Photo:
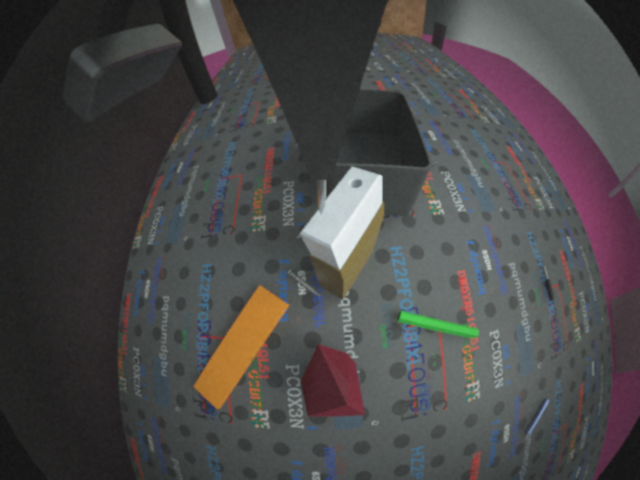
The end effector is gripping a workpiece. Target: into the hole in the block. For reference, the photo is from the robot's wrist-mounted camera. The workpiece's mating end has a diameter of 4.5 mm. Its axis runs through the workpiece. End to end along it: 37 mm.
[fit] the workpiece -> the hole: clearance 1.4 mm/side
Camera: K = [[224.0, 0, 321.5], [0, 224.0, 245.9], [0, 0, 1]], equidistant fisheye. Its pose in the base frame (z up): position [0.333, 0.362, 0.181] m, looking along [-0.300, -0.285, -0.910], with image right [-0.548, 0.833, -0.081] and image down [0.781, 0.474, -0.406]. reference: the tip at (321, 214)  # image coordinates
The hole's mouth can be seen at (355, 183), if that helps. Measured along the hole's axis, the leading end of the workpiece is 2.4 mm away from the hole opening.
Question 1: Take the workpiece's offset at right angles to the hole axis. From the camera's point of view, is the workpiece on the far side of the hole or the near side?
The near side
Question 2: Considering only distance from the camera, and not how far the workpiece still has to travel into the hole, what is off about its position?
It is too close to the camera
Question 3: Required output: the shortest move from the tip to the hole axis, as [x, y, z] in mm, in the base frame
[-28.8, 4.1, 0.7]
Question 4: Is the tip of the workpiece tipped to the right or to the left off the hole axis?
Left
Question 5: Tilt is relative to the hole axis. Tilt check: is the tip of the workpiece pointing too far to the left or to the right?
left
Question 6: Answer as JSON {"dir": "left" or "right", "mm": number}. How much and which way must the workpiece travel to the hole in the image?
{"dir": "right", "mm": 22.1}
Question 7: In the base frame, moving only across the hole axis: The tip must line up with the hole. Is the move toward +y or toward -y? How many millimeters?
+y, 4.1 mm
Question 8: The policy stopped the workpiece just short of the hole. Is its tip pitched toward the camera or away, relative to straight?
Its tip is pitched toward the camera.
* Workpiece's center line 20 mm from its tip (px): (321, 183)
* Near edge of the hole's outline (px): (356, 187)
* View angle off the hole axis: 45°
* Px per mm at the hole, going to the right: 1.7
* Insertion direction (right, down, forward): [0.21, 0.48, 0.85]
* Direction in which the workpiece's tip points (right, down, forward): [0.00, 0.60, 0.80]
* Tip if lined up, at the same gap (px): (355, 180)
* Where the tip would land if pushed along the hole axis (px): (322, 217)
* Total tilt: 15°
